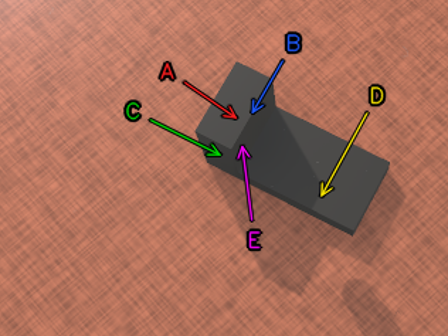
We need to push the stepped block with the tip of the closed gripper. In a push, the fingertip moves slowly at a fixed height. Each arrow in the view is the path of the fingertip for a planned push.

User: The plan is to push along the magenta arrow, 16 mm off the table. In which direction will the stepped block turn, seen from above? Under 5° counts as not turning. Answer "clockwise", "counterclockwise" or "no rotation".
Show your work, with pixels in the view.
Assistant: The push goes from [251, 220] to [242, 146].
In the view, it goes mostly up.
The center of mass is at [273, 145].
The push's line passes left of the center of mass.
Pushing up, left of the center of mass, turns it clockwise.
Answer: clockwise
